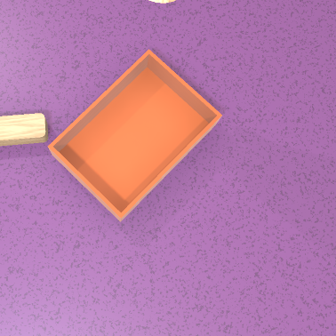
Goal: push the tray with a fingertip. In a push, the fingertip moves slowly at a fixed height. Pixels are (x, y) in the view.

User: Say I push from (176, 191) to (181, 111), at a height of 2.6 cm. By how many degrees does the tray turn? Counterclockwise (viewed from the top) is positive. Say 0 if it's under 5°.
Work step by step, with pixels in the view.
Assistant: In the view, it goes mostly up.
The center of mass is at (134, 137). Projected to the push's height, it's at (135, 133).
The push's line passes right of the center of mass.
Pushing up, right of the center of mass, turns it counterclockwise.
Answer: 27
